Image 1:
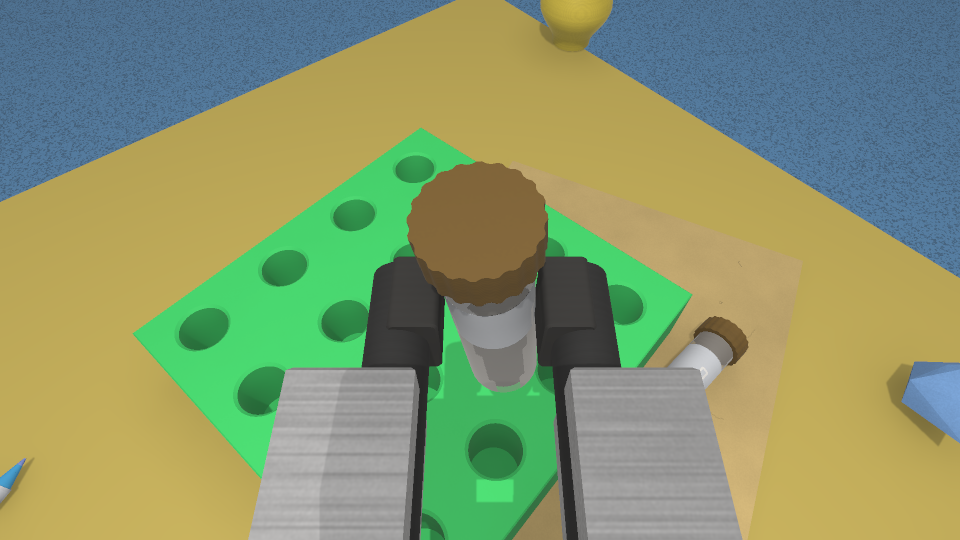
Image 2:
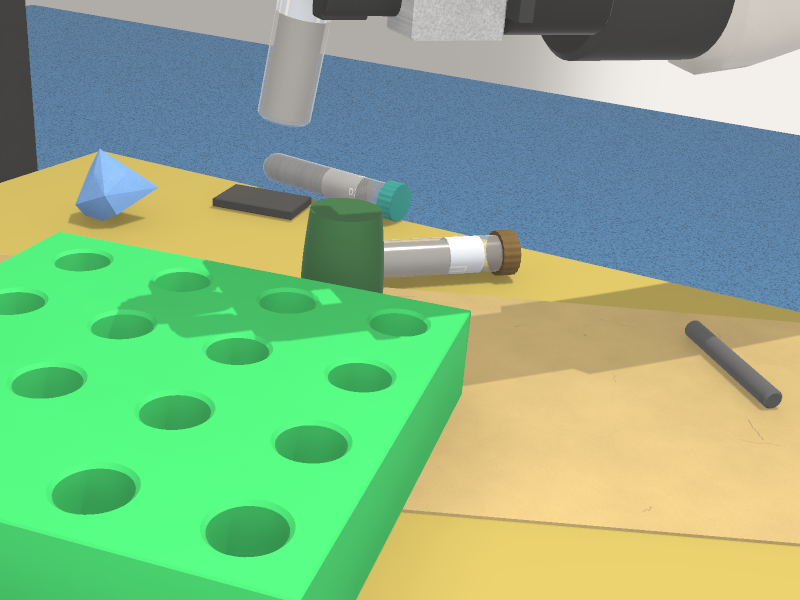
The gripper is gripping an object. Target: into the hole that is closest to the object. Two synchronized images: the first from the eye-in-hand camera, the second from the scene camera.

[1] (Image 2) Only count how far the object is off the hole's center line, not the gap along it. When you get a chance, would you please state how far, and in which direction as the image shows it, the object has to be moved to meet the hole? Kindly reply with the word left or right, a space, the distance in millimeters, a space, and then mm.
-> right 3.9 mm
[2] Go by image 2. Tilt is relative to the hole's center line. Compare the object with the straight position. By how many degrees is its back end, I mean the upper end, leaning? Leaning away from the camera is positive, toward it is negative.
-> -3°
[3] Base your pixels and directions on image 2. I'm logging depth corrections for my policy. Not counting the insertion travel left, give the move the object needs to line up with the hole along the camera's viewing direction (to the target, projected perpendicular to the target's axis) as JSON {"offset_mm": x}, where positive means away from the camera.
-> {"offset_mm": 0.7}
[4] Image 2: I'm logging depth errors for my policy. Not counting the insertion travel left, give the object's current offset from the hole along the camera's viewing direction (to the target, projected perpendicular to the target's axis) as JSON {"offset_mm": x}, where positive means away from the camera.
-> {"offset_mm": -0.7}
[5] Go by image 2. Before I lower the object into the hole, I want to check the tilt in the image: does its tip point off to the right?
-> No
